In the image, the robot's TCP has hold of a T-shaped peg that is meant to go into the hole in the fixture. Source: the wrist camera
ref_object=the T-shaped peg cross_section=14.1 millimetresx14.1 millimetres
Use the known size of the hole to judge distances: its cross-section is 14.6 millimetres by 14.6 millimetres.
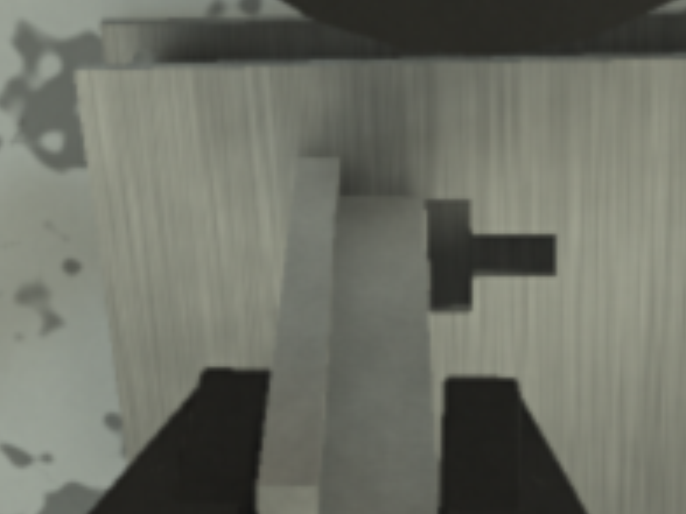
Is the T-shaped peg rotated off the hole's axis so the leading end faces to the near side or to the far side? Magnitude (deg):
2° to the far side
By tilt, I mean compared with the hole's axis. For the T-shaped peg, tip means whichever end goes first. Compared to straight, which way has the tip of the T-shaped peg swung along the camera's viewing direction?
Away from the camera
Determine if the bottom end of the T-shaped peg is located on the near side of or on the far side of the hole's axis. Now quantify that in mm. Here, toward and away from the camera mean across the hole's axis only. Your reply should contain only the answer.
4.3 mm to the near side
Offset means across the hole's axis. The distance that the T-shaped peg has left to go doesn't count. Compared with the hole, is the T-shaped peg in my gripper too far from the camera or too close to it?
It's too close to the camera.
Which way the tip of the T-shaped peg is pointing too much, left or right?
It points too much to the left.
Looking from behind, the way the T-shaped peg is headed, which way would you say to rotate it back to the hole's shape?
Counterclockwise.
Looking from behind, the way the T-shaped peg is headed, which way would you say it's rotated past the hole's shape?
Clockwise.
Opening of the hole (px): [491, 256]
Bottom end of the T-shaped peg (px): [360, 216]
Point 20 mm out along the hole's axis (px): [492, 344]
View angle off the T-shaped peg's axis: 25°
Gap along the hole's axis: 0.5 mm
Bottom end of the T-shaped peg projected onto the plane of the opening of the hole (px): [360, 214]
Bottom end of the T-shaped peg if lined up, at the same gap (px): [491, 258]
